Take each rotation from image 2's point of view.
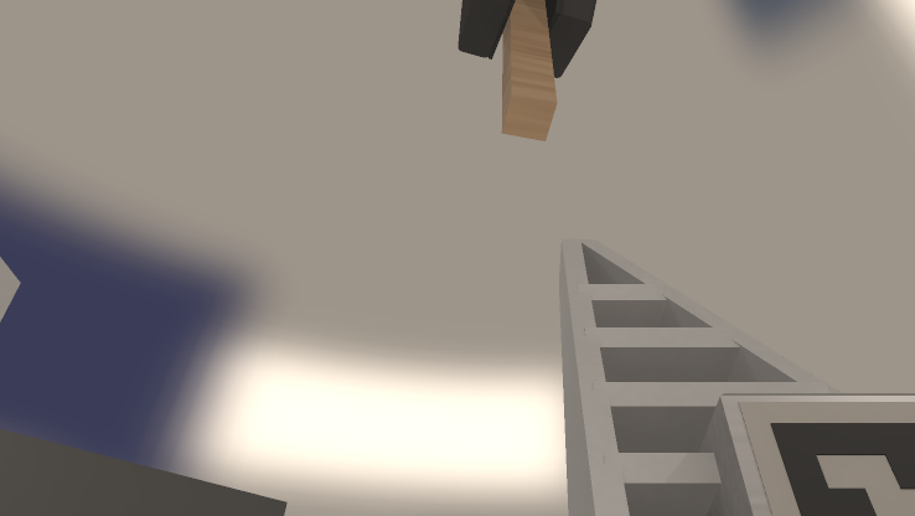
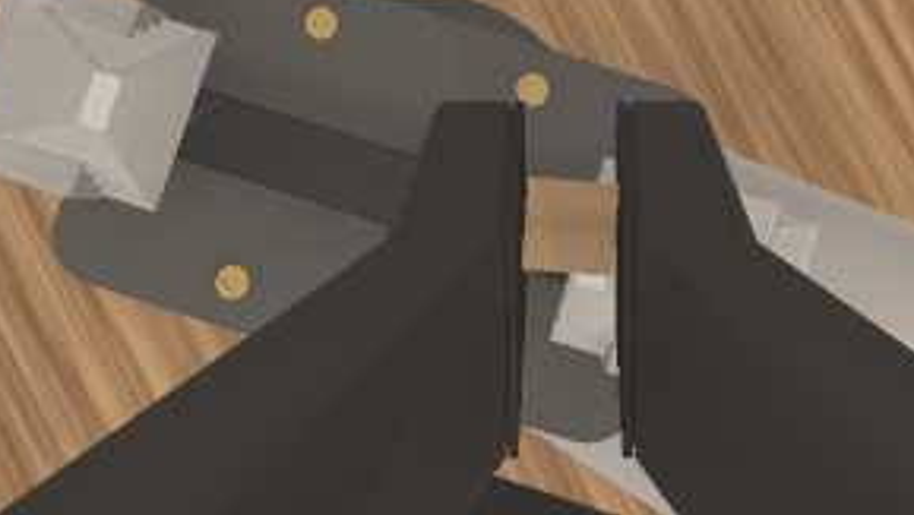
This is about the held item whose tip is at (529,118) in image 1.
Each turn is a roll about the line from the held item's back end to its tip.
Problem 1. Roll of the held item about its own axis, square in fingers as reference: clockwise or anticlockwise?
Clockwise
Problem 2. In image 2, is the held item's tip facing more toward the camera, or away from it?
Away
